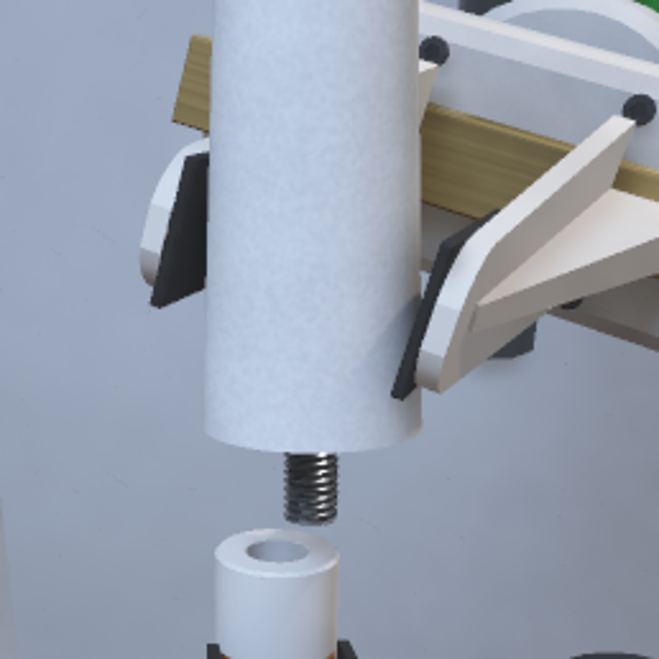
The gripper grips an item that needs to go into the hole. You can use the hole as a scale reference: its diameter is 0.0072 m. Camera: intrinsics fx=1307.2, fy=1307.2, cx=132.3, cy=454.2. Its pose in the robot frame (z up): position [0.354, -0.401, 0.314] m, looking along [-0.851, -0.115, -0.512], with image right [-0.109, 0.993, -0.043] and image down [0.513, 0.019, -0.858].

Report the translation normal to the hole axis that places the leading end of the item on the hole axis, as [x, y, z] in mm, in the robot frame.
[-6.1, -3.6, -1.4]
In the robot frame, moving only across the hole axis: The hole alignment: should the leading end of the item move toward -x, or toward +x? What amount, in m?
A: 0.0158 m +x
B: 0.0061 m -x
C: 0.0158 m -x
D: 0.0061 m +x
B
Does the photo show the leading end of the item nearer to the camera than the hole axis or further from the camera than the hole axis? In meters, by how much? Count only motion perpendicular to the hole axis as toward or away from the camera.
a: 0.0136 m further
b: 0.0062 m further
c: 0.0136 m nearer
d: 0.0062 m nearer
d
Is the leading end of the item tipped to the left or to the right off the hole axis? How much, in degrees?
right, 1 degree
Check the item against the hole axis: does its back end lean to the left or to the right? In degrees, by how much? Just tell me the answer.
left, 1 degree
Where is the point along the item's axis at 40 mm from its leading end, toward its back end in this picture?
x=313, y=141
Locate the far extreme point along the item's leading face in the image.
x=310, y=510
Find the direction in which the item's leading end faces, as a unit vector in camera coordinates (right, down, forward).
[0.03, 0.97, 0.26]
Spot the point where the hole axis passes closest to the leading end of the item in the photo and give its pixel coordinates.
x=277, y=498
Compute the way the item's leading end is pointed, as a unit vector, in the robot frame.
[0.27, 0.02, -0.96]
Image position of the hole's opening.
x=277, y=550
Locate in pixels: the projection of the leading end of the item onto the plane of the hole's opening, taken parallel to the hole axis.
x=309, y=572
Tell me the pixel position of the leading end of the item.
x=310, y=518
